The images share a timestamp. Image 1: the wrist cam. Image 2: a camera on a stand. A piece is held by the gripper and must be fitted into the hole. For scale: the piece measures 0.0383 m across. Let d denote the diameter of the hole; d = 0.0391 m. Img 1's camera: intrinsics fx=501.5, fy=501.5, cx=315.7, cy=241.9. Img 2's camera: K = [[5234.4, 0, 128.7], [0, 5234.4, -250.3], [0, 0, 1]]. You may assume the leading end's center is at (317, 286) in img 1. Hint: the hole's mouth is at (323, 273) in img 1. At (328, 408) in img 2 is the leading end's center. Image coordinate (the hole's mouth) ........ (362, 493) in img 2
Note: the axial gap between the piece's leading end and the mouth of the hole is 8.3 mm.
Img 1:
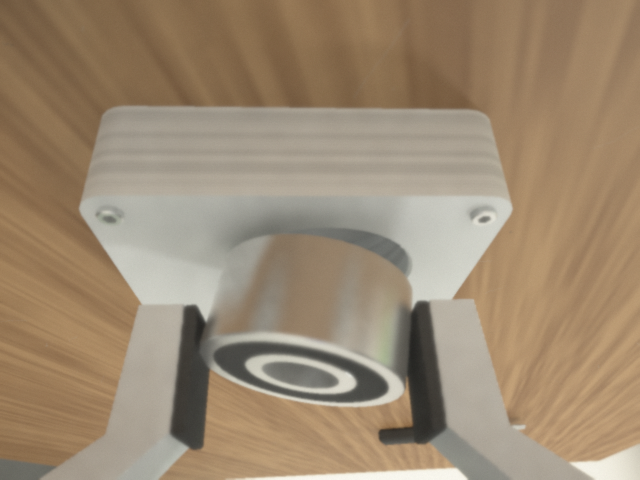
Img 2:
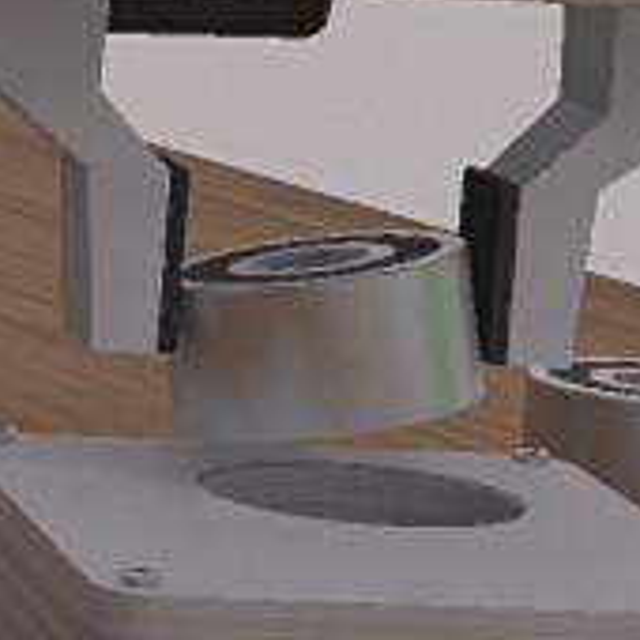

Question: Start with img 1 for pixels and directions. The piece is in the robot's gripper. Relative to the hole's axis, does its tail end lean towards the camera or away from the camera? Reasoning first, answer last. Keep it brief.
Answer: If it were straight, the piece would be seen about 66° from end-on
It's seen about 64° from end-on
Its tail end leans 66 - 64 = 2° towards the camera, so its leading end points away from the camera
Final answer: Towards

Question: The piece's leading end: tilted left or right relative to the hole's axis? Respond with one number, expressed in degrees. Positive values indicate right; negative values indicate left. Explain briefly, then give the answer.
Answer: Leading end at (317, 286)
10 mm back along its center line: (308, 332)
If it were straight, that would be at (318, 333)
The difference has a component of 10.0 px left
At about 5.19 px/mm, that's 10.0 / 5.19 = 1.9 mm
Its tail end leans asin(1.9 / 10) = 11° that way, so its leading end points right
Final answer: 11

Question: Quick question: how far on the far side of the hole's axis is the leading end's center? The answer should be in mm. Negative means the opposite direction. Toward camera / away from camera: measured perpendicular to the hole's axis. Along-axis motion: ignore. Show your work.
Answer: Img 1: leading end at (317, 286), hole at (323, 273)
Img 2: leading end at (328, 408), hole at (362, 493)
Let g be the gap along the axis, d the offset away from img 1's camera, and s the offset to the right in img 1
s ≈ -1.5 mm
In img 1 it looks 2.6 mm out along the axis: 0.9 g + 0.44 d = 2.6
In img 2 it looks 9.9 mm out along the axis: 0.98 g - 0.17 d + 0.06 s = 9.9
Solving: g = 8.3 mm, d = -11.0 mm
Final answer: -11.0

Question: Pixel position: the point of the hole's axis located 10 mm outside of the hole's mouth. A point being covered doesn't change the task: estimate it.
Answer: (324, 314)

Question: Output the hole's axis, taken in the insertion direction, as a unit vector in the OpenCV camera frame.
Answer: [-0.03, -0.87, 0.49]

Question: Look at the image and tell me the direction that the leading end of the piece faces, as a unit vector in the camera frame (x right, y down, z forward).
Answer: [0.17, -0.84, 0.52]

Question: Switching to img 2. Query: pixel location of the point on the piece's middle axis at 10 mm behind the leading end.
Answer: (319, 327)

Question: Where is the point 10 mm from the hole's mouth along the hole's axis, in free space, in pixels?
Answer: (369, 410)

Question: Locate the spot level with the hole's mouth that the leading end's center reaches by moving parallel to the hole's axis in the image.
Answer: (323, 475)

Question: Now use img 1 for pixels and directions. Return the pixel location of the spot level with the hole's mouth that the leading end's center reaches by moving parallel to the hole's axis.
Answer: (316, 250)
